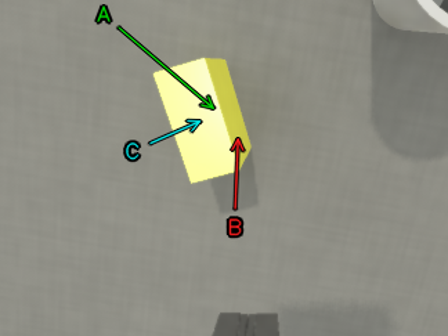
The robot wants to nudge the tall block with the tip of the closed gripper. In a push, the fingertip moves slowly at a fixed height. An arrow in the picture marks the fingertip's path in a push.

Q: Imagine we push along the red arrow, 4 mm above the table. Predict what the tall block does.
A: It slides, and turns counterclockwise by about 10° (seen from above).
